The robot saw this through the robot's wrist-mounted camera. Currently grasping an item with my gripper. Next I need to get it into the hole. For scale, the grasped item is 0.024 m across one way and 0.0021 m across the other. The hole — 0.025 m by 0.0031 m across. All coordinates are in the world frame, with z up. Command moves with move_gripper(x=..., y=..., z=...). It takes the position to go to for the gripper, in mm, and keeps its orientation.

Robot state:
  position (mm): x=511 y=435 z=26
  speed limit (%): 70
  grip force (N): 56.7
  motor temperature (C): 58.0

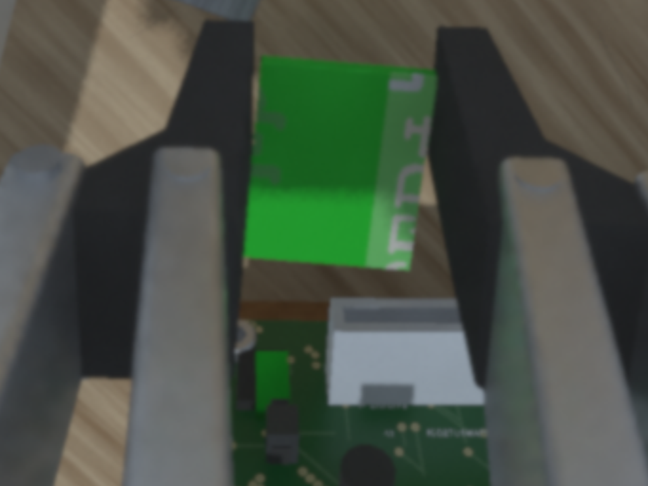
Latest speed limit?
70%

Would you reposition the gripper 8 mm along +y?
move_gripper(x=511, y=443, z=26)
